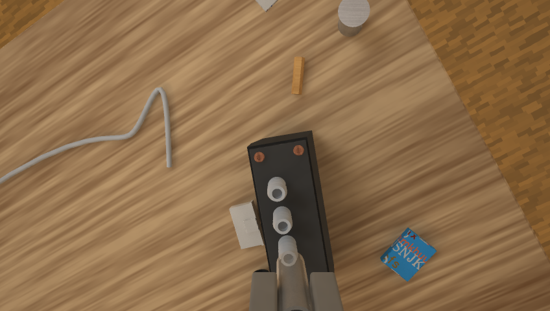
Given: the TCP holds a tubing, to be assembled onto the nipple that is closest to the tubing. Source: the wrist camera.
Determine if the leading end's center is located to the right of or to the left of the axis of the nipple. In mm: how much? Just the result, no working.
0.8 mm right
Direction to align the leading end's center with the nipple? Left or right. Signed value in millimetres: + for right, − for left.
-0.8
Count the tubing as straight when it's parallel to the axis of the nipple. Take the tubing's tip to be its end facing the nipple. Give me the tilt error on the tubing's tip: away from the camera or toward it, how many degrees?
Toward the camera, 3°
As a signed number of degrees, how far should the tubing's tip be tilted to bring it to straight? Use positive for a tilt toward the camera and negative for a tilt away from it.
-3°
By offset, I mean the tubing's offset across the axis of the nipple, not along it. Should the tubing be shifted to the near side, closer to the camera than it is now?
No
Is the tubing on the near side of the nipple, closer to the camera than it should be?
Yes
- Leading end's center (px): [290, 263]
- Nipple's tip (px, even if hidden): [288, 258]
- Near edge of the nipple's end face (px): [287, 251]
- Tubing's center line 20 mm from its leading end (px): [292, 282]
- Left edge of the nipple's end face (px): [280, 259]
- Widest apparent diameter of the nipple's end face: 16 px
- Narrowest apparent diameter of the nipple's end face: 15 px
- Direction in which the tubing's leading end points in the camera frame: [0.00, -0.15, 0.99]
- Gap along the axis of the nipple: 10.7 mm
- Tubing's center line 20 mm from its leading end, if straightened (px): [292, 280]
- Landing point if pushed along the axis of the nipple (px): [289, 255]
